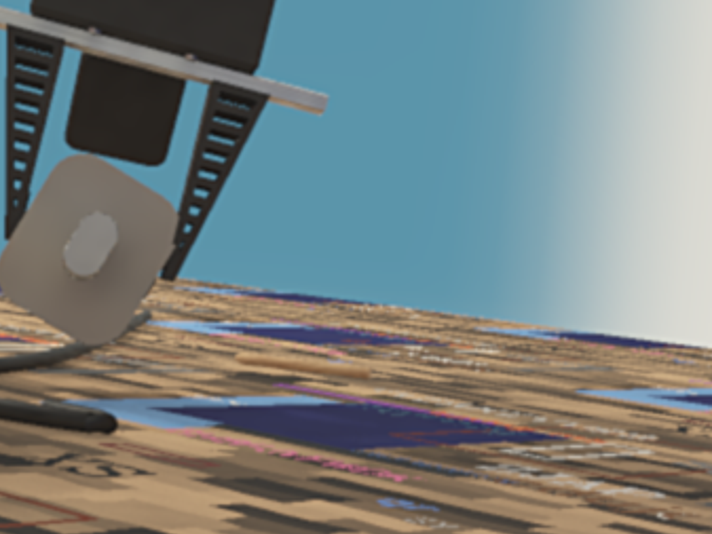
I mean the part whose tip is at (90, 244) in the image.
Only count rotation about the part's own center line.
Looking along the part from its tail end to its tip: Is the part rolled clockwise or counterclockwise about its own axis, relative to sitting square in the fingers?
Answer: counterclockwise
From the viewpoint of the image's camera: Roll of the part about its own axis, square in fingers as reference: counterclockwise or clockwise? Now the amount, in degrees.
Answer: clockwise, 17°
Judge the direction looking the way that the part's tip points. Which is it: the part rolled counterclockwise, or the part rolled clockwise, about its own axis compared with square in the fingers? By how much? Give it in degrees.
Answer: counterclockwise, 17°
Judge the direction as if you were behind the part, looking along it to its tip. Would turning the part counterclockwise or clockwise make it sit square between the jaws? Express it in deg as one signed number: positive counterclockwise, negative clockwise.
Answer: -17
